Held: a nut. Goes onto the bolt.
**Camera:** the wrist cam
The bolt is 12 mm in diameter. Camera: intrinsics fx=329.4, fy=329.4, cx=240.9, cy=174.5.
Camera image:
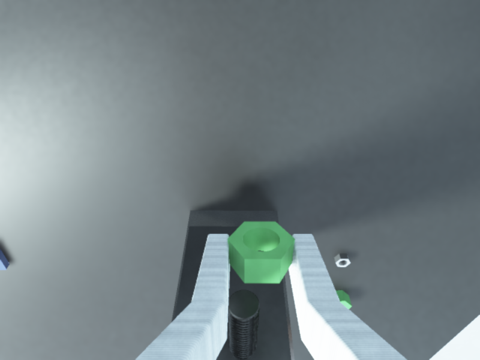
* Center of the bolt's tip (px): (243, 303)
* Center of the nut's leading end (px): (260, 262)
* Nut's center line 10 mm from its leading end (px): (261, 239)
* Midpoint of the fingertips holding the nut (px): (259, 253)
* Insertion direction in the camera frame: [-0.01, 0.77, 0.63]
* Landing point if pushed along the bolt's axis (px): (258, 290)

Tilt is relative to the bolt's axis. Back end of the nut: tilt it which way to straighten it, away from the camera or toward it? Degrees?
Toward the camera, 11.4°

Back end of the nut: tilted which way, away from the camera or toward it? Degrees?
Away from the camera, 11.4°

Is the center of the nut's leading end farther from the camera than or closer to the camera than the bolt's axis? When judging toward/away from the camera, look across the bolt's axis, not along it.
Farther

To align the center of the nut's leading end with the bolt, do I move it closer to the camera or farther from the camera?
Closer

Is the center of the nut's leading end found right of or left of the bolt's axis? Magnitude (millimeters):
5.1 mm right

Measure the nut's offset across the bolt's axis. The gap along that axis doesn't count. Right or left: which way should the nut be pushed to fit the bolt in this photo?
It should be pushed to the left.
